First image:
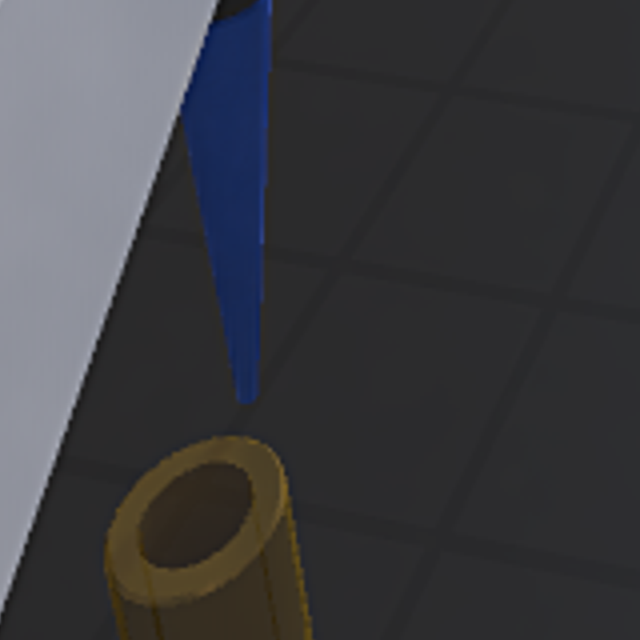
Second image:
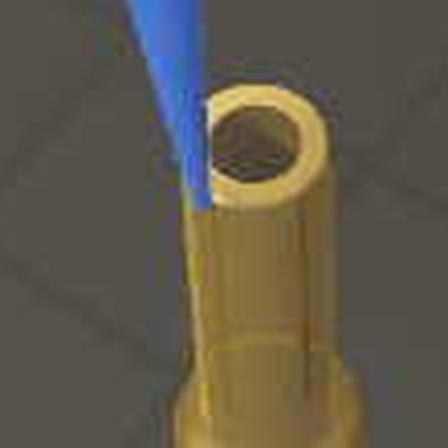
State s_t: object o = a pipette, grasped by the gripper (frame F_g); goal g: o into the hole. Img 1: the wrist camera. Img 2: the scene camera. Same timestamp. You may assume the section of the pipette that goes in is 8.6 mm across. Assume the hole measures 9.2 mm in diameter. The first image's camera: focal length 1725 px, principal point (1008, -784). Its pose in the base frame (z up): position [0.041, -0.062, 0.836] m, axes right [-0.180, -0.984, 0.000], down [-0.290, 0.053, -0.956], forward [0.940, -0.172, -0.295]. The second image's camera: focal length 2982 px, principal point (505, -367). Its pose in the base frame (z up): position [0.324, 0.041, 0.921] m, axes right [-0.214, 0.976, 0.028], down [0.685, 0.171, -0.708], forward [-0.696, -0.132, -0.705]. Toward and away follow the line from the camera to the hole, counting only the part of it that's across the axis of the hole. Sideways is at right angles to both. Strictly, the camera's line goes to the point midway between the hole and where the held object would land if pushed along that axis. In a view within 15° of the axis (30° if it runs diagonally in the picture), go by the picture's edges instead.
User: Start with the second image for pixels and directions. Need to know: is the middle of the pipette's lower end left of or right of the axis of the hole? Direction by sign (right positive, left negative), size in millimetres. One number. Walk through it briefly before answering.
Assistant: Tip at (202, 202), hole at (254, 143)
Gap along the axis ≈ 2.0 mm
Pushed straight in, it lands at (202, 214)
Its miss has a component of 56.1 px left
Scale that way ≈ 10.54 px/mm
Offset = 56.1 / 10.54 = 5.3 mm
Final answer: -5.3
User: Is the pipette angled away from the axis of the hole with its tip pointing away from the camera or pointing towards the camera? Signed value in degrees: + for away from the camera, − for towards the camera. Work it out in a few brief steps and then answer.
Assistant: Tip at (202, 202)
20 mm back along its center line: (178, 68)
If it were straight, that would be at (192, 74)
The difference has a component of 6.9 px away from the camera
At about 9.04 px/mm, that's 6.9 / 9.04 = 0.8 mm
Its top leans asin(0.8 / 20) = 2° that way, so its tip points towards the camera
Final answer: -2
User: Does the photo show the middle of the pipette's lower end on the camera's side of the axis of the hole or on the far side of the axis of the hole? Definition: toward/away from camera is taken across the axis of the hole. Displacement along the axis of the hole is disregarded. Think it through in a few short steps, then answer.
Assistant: The second image: tip at (202, 202), hole at (254, 143)
The first image: tip at (247, 395), hole at (195, 514)
Let g be the gap along the axis, d the offset away from the second image's camera, and s the offset to the right in the second image
s ≈ -5.3 mm
In the second image it looks -5.1 mm out along the axis: 0.58 g + 0.81 d + 0.01 s = -5.1
In the first image it looks 6.9 mm out along the axis: 0.65 g - 0.76 d + 0.04 s = 6.9
Solving: g = 2.0 mm, d = -7.7 mm
Final answer: Camera's side
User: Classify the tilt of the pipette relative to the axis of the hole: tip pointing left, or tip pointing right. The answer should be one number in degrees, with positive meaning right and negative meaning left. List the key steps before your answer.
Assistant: Tip at (202, 202)
20 mm back along its center line: (178, 68)
If it were straight, that would be at (192, 74)
The difference has a component of 14.0 px left
At about 11.27 px/mm, that's 14.0 / 11.27 = 1.2 mm
Its top leans asin(1.2 / 20) = 3° that way, so its tip points right
Final answer: 3
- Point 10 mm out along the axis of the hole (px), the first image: (179, 428)
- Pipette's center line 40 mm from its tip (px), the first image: (220, 44)
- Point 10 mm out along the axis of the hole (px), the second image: (251, 81)
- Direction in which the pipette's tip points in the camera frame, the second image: [0.04, 0.73, 0.68]
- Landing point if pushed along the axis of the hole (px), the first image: (250, 412)
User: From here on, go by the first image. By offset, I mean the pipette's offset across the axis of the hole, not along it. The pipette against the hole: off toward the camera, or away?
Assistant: away
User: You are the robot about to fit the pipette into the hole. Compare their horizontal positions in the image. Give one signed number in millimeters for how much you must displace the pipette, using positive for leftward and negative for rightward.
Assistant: +5.6 mm
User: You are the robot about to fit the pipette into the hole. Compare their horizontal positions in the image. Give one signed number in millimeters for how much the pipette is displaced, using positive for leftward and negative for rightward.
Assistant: -5.6 mm
